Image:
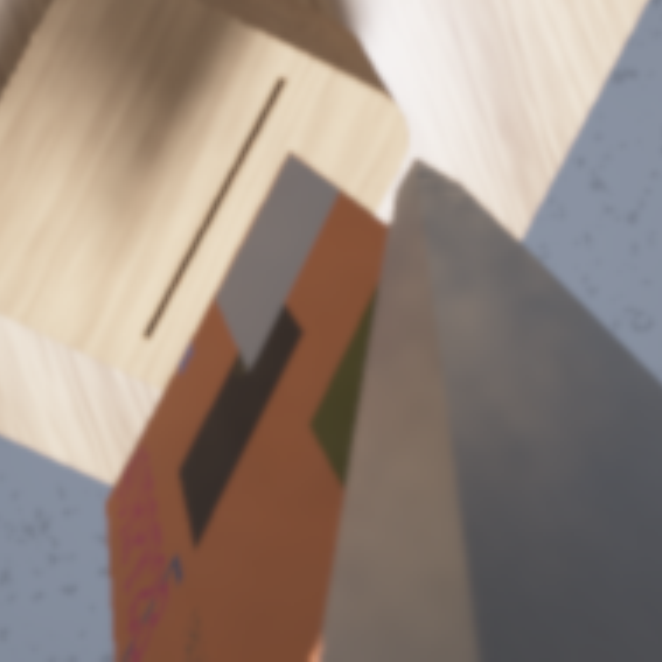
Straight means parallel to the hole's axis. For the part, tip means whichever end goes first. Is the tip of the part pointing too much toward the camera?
No
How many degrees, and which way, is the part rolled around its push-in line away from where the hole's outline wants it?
2.5° clockwise.
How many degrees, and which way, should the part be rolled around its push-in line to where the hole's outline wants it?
2.5° counterclockwise.
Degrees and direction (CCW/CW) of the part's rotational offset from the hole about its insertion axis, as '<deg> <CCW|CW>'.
2.5 CW
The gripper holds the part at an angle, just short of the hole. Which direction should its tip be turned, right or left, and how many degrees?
Right, 6.1 degrees
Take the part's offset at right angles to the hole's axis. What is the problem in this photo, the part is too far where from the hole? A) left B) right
A
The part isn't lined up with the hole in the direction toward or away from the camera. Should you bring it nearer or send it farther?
Farther
